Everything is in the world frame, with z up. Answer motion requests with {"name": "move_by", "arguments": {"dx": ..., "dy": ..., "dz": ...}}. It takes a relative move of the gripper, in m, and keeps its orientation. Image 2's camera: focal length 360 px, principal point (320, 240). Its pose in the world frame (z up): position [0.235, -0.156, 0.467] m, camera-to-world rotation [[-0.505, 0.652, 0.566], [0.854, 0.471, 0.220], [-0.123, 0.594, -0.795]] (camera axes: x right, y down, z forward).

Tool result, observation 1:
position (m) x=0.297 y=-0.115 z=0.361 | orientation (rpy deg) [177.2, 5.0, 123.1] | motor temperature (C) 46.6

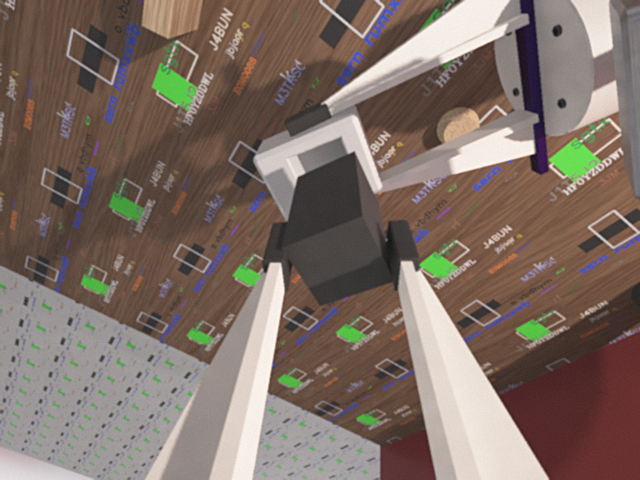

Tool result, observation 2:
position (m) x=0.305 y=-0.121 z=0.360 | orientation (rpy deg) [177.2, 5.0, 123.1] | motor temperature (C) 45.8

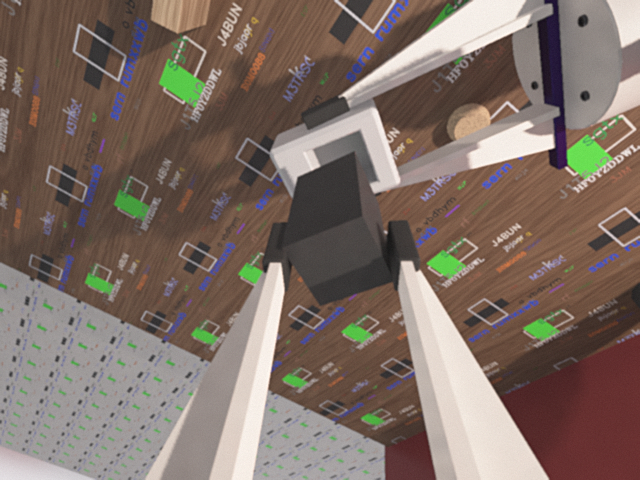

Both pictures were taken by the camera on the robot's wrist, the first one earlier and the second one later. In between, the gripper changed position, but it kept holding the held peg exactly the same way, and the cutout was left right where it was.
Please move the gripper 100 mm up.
{"name": "move_by", "arguments": {"dx": 0.000, "dy": 0.000, "dz": 0.100}}
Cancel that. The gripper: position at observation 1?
x=0.297 y=-0.115 z=0.361
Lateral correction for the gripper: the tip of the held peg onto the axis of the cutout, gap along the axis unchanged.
{"name": "move_by", "arguments": {"dx": -0.002, "dy": 0.001, "dz": 0.000}}
